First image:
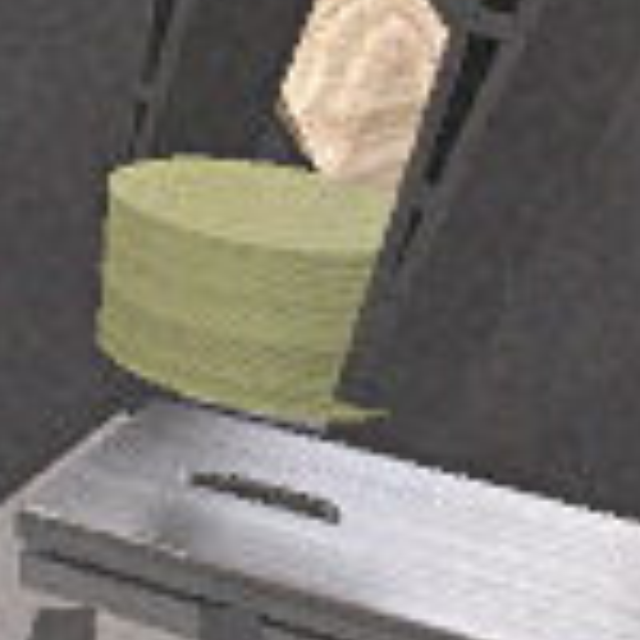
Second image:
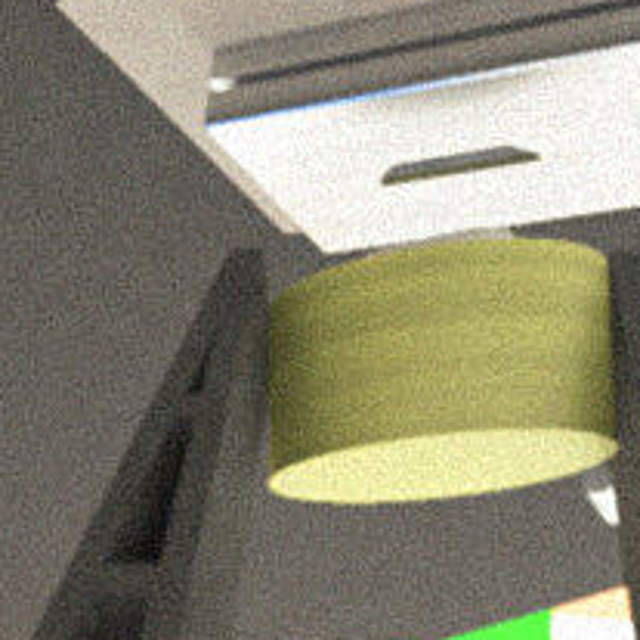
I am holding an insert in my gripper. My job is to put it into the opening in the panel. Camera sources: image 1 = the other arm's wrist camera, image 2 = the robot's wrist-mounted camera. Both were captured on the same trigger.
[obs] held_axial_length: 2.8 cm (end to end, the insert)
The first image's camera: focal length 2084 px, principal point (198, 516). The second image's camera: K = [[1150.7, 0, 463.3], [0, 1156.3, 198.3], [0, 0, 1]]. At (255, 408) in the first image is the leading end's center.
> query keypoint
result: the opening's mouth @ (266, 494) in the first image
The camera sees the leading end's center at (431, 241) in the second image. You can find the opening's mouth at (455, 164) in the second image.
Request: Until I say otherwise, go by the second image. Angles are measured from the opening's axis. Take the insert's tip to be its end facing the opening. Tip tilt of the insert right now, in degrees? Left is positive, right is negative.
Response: +2°
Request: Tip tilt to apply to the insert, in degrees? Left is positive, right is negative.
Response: -2°
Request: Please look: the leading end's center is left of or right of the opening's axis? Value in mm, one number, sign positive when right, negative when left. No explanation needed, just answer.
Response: -3
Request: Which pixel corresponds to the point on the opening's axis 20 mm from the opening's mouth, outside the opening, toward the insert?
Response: (455, 308)
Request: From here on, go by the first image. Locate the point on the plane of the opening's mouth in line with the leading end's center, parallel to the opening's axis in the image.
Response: (252, 485)
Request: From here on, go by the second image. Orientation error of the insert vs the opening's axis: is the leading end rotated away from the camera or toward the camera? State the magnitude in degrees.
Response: toward, 1 degree
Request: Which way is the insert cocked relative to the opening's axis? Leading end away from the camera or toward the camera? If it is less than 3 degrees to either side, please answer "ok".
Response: ok
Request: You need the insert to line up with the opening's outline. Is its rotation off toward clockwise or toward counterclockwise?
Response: It's off toward counterclockwise.
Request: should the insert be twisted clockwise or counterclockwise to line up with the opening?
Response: clockwise
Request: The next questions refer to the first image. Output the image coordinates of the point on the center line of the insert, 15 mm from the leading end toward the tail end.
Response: (261, 302)
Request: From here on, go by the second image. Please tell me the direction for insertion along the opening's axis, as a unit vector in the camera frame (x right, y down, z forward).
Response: [-0.01, -0.88, 0.48]
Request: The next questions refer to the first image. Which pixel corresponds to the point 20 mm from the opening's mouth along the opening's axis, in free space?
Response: (273, 354)
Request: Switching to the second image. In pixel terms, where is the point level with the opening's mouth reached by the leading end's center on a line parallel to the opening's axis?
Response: (432, 163)
